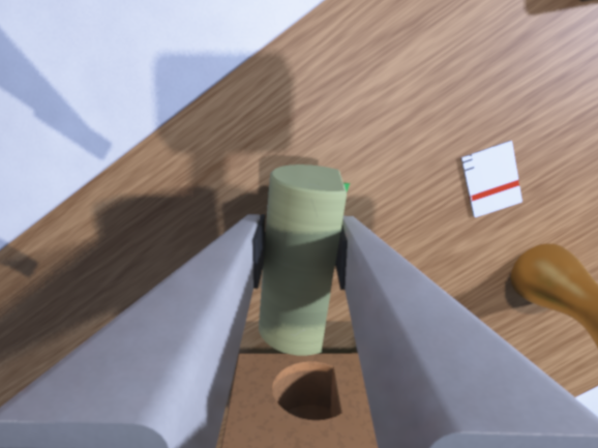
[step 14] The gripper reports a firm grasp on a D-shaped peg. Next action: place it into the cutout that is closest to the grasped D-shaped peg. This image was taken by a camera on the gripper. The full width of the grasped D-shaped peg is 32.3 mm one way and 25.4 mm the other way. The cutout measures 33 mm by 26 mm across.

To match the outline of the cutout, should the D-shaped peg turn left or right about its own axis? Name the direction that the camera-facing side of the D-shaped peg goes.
Right

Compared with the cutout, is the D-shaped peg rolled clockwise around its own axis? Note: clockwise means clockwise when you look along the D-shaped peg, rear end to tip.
Yes

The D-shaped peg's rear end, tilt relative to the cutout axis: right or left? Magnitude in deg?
Right, 5 deg

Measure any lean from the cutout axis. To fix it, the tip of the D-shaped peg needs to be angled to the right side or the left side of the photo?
It needs to be angled to the right side.

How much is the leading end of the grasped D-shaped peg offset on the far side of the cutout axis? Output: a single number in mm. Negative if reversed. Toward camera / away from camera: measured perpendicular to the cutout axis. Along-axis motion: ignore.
7

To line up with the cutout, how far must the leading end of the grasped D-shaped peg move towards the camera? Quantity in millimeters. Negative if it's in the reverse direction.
7

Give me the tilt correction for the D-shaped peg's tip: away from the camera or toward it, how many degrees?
Toward the camera, 5°
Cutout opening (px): [313, 388]
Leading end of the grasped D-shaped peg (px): [297, 329]
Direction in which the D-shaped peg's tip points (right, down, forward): [-0.10, 0.91, 0.40]
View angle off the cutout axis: 49 deg
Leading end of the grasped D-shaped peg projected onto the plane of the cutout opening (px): [296, 375]
